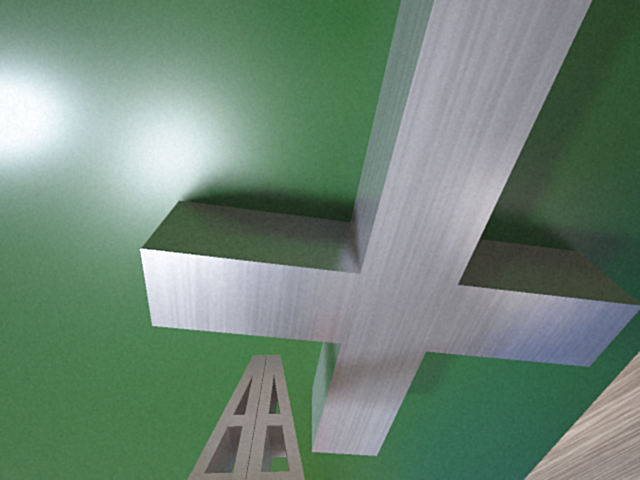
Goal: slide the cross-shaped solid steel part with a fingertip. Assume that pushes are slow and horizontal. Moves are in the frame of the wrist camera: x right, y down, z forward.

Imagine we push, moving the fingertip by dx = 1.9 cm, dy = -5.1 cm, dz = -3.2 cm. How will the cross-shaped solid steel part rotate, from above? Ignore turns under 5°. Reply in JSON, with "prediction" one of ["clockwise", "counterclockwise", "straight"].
{"prediction": "clockwise"}
